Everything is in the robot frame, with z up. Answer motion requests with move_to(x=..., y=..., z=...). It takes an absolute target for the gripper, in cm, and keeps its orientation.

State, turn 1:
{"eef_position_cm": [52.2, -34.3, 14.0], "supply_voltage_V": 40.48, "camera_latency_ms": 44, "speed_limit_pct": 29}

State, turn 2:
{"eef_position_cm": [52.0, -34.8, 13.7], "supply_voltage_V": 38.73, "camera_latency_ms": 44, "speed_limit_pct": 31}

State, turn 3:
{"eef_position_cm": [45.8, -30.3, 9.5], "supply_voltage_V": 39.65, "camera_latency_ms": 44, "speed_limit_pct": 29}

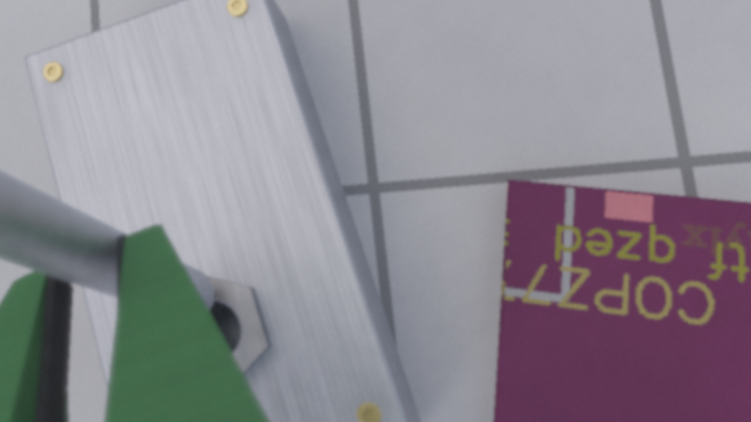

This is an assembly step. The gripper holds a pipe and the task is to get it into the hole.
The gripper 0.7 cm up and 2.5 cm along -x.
move_to(x=43.3, y=-30.3, z=10.2)
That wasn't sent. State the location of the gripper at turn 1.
[52.2, -34.3, 14.0]
